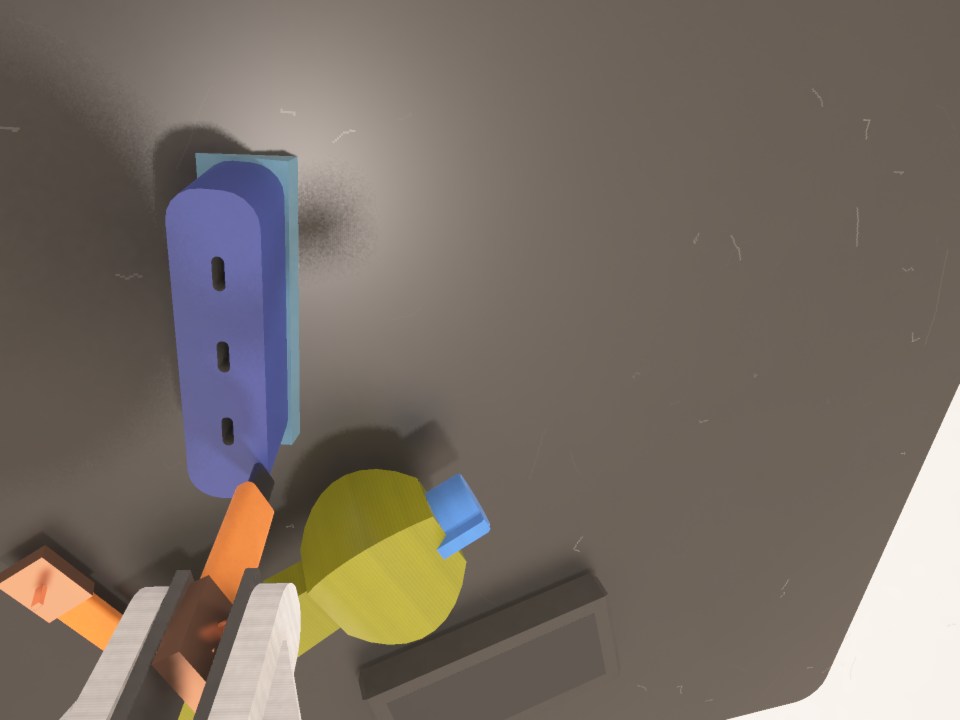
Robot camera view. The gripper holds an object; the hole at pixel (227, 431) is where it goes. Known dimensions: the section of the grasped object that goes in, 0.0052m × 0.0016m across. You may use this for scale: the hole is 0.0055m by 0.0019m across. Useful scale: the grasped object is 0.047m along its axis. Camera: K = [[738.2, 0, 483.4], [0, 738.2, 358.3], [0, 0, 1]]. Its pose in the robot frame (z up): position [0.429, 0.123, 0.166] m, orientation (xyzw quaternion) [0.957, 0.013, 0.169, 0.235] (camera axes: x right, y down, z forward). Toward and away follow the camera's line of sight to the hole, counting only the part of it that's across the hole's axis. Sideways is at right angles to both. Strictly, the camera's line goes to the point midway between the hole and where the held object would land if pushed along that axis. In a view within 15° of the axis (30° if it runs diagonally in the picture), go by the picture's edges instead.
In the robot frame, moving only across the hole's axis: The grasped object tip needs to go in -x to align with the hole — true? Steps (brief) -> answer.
Move right ≈ -8.2 mm, along [0.91, -0.34, 0.25]
Move away from the camera ≈ -5.5 mm, along [-0.33, -0.94, -0.09]
x: -8.2 × 0.91 + -5.5 × -0.33 = -5.6 mm
=> yes
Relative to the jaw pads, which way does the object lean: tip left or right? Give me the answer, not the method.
left
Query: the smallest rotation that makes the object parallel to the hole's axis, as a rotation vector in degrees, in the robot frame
[5, -2, 1]
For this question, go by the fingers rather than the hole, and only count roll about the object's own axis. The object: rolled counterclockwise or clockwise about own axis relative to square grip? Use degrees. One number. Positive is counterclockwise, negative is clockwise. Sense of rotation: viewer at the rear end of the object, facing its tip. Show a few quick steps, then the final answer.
Across its tip, its midline runs from [256, 462] to [272, 485]
Square in the fingers, that would run from [262, 461] to [266, 487]
So it's rolled about 24° counterclockwise
=> 24
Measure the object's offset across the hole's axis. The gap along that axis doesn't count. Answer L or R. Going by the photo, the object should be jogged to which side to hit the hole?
L
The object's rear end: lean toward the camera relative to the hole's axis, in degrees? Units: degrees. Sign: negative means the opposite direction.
6
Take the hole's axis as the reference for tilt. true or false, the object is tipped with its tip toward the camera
false
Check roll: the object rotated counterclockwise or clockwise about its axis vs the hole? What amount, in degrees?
counterclockwise, 31°
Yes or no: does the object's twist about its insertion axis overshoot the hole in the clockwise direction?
No
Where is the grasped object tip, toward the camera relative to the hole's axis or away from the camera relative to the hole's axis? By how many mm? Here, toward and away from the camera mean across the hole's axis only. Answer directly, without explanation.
away, 5.5 mm
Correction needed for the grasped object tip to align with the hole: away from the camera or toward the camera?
toward
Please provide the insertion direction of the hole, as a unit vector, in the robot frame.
[0.27, 0.00, -0.96]
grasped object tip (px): [264, 474]
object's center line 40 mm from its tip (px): [206, 644]
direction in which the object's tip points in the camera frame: [-0.10, -0.37, 0.92]
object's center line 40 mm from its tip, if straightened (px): [195, 665]
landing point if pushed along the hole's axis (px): [264, 473]
